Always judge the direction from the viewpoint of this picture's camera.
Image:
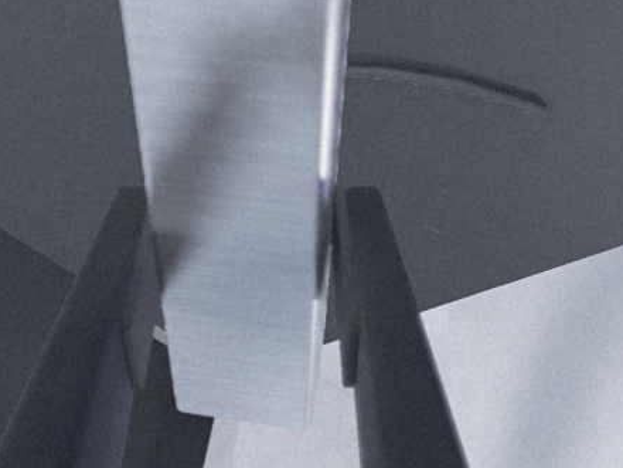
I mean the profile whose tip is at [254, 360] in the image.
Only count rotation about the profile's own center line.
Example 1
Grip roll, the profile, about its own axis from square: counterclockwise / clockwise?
Clockwise
